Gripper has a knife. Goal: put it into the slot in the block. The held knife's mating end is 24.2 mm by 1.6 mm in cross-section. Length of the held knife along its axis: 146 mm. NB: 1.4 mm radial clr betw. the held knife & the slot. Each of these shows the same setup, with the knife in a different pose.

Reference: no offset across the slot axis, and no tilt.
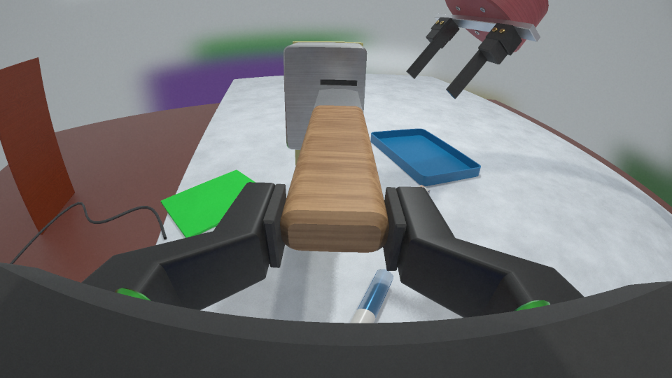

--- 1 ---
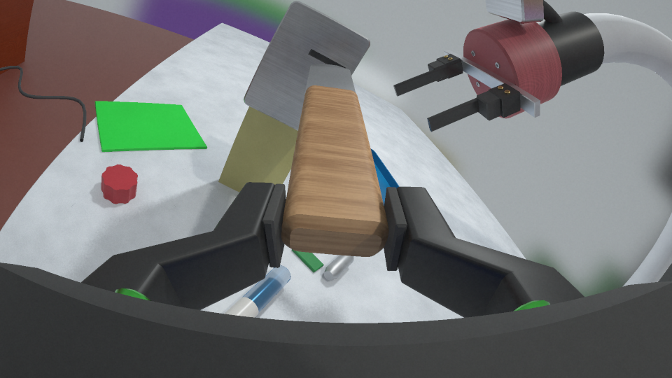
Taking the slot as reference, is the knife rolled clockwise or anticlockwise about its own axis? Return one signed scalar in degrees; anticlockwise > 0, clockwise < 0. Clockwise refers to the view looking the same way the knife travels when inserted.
20.8

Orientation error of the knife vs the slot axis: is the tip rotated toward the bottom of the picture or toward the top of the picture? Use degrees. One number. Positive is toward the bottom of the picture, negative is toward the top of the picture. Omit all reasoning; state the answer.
-7.0

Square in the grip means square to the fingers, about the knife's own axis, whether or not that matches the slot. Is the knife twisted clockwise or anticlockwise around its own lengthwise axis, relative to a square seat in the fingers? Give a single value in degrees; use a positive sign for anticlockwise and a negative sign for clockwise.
-7.7

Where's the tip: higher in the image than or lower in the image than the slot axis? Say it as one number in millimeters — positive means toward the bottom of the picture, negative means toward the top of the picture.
1
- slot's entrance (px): (327, 60)
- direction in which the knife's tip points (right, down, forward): [-0.02, -0.62, 0.79]

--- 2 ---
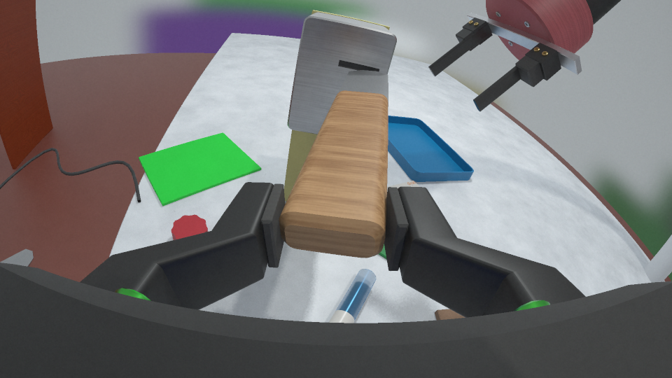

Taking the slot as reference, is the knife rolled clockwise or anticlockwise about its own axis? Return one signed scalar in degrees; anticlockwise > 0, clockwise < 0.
10.4

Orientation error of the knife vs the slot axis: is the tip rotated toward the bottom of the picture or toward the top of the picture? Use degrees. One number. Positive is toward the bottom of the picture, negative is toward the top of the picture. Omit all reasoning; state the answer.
0.3

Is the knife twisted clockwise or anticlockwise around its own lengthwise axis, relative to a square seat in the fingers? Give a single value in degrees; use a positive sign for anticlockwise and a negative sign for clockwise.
0.0

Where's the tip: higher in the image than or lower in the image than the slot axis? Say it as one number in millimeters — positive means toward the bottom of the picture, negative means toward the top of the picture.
1
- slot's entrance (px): (358, 67)
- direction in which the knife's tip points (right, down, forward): [0.15, -0.59, 0.79]

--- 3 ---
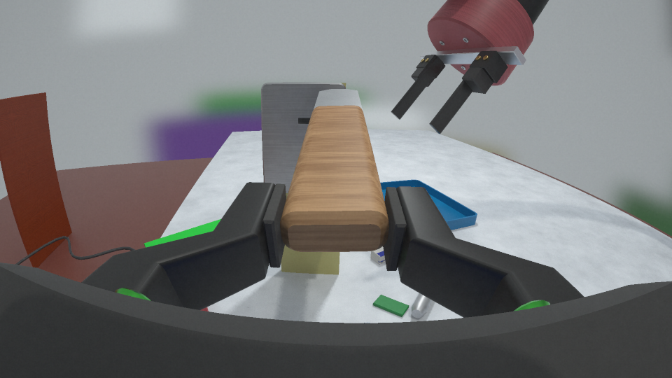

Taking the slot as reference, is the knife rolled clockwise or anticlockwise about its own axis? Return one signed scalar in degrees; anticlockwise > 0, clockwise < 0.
2.9

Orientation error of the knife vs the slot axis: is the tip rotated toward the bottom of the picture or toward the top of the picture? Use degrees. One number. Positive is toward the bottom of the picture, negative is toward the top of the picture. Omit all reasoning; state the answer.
-11.3

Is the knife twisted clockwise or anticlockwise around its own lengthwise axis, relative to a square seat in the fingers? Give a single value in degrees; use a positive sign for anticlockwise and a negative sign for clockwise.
2.9

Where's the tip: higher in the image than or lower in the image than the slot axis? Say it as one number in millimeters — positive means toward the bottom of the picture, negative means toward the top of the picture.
-23
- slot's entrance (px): (317, 121)
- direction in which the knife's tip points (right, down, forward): [0.01, -0.52, 0.86]

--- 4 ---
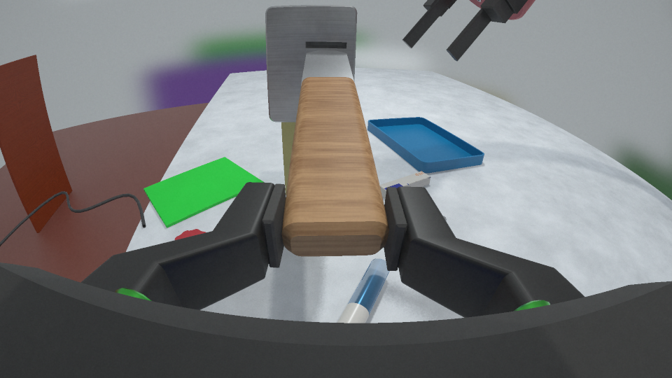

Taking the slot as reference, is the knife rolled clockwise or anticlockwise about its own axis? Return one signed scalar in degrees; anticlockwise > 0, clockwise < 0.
0.0

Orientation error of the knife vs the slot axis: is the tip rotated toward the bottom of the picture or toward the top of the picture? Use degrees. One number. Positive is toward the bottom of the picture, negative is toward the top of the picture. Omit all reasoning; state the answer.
-11.2

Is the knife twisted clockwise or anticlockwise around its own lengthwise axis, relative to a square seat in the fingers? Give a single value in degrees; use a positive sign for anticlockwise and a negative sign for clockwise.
-0.3

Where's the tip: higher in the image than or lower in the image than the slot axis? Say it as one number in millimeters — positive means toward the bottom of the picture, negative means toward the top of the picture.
3
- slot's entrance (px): (326, 45)
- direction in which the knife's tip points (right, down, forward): [-0.04, -0.67, 0.74]

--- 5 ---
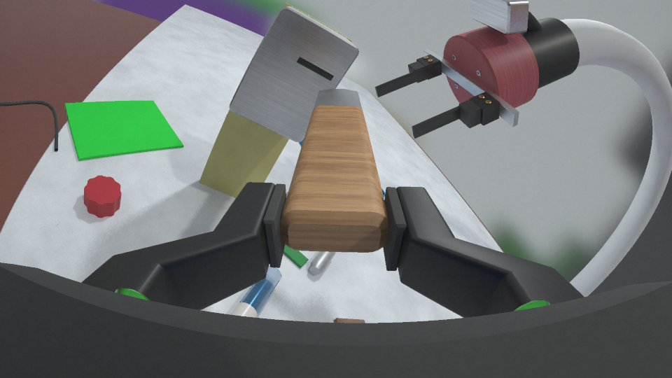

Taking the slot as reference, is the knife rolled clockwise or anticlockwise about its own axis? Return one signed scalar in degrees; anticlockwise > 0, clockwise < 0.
30.8

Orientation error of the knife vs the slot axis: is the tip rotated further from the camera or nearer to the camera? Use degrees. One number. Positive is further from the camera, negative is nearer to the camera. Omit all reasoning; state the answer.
6.8

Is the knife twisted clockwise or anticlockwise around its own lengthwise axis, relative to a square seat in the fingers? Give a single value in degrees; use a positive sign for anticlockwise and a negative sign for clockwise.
0.0

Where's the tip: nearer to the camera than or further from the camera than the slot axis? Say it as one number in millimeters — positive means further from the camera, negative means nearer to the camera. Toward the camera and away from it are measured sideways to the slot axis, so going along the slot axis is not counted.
16
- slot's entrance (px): (315, 69)
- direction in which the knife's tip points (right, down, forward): [0.01, -0.52, 0.86]
